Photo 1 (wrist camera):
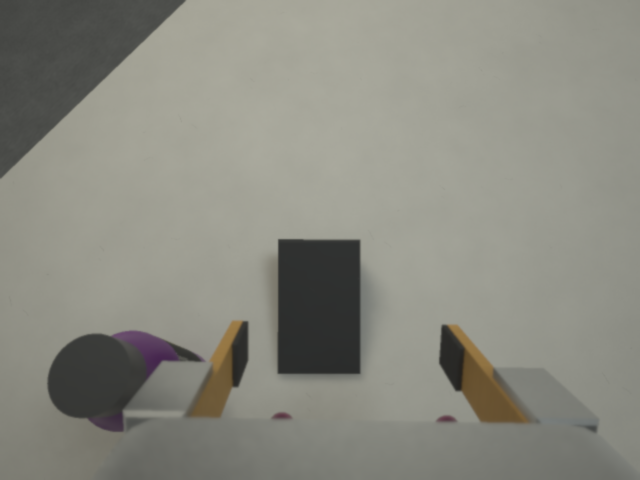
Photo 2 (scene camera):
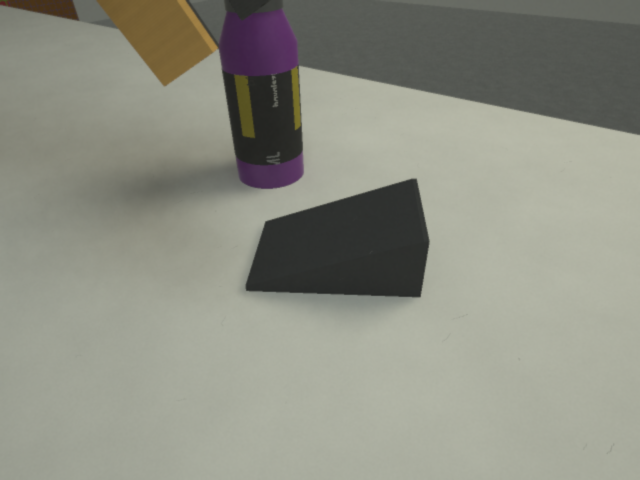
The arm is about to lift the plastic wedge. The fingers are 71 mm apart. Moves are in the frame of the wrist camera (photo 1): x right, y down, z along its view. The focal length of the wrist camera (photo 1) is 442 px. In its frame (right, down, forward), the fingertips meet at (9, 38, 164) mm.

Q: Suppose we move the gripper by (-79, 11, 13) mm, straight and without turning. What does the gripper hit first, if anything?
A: The bottle

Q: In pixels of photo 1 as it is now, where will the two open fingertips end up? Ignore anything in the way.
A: (57, 360) and (234, 363)

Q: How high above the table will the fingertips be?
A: 80 mm

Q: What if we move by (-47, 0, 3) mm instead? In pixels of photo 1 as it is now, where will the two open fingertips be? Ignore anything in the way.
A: (126, 338) and (313, 341)

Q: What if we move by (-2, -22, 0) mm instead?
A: (242, 280) and (433, 283)

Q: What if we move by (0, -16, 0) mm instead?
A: (248, 297) and (439, 300)

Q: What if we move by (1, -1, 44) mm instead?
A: (265, 317) and (416, 320)

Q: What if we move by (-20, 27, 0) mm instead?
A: (195, 412) and (386, 416)

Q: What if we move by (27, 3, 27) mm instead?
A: (321, 333) and (485, 336)

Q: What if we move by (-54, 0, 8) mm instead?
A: (112, 335) and (294, 339)
